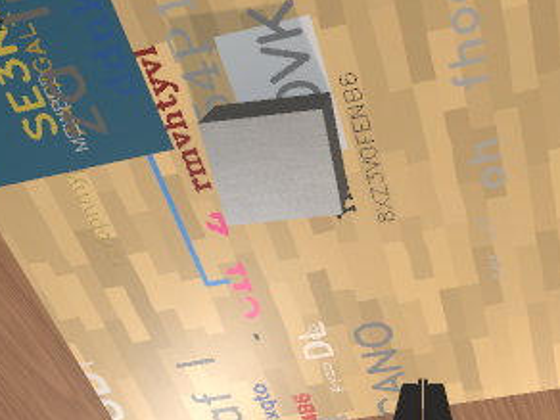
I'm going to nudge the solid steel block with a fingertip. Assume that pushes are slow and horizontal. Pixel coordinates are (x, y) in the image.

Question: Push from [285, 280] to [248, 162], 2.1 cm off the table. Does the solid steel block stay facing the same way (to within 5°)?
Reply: No
